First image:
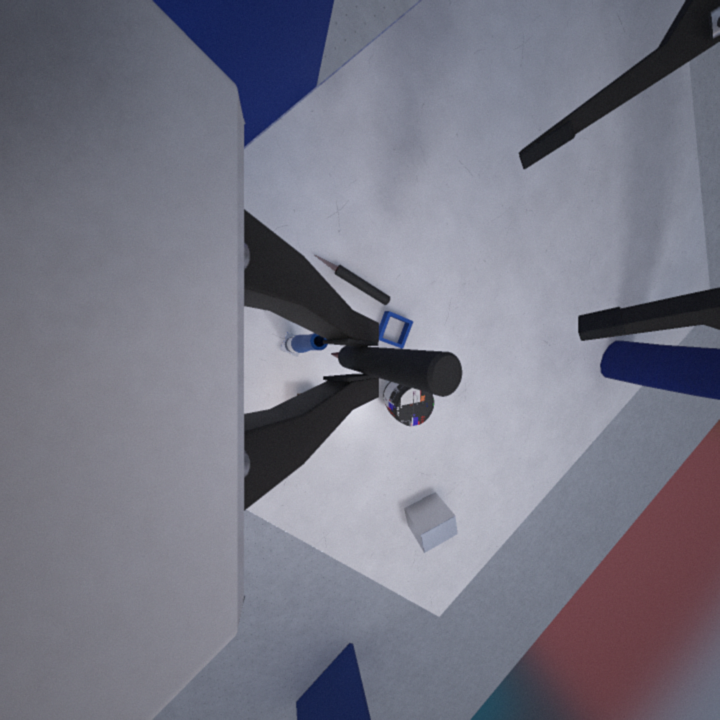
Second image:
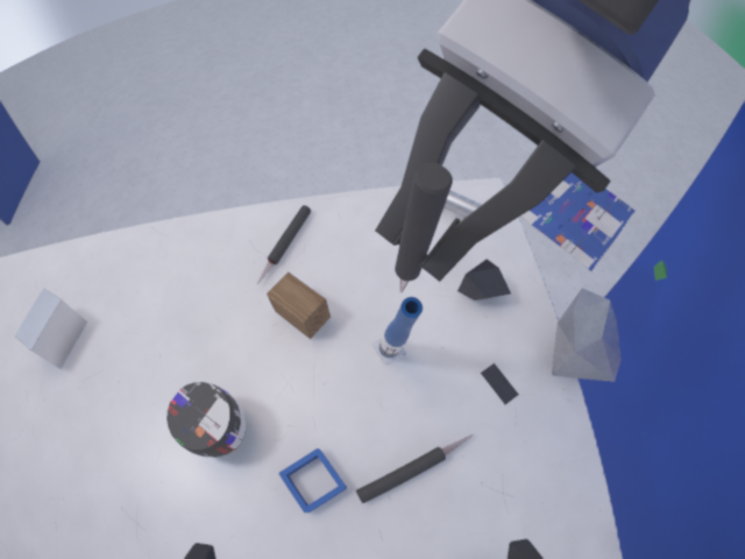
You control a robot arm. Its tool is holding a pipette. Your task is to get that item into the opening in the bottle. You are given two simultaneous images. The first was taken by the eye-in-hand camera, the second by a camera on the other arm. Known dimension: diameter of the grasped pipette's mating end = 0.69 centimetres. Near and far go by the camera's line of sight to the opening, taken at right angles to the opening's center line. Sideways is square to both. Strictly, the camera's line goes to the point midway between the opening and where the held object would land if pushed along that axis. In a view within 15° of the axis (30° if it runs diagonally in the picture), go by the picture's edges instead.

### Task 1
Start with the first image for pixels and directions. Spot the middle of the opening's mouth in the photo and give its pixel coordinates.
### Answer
(319, 341)
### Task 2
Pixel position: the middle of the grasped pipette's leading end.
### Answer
(331, 353)
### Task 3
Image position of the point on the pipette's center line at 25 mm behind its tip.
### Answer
(346, 356)
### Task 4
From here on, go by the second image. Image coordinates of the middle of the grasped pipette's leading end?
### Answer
(401, 291)
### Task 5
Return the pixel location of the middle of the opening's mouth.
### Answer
(411, 307)
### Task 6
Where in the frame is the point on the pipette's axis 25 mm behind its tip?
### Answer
(406, 272)
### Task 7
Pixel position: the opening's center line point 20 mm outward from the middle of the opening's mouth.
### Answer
(418, 295)
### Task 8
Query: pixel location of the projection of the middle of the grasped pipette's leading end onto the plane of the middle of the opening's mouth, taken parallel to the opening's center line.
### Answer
(396, 302)
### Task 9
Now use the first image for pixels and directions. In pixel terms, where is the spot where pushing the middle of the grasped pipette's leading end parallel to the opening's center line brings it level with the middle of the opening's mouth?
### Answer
(323, 353)
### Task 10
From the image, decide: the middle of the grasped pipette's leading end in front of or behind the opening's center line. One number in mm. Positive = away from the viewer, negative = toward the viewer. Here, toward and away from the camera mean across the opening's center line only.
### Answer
+3
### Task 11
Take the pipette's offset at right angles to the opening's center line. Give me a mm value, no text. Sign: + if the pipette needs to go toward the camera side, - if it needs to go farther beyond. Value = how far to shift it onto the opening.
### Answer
3
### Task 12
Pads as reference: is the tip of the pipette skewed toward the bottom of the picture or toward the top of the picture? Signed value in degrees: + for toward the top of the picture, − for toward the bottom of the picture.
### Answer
+4
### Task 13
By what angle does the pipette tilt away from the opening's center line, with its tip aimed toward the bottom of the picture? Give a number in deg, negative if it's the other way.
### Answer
-2
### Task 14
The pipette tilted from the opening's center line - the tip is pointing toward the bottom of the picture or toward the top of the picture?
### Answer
up
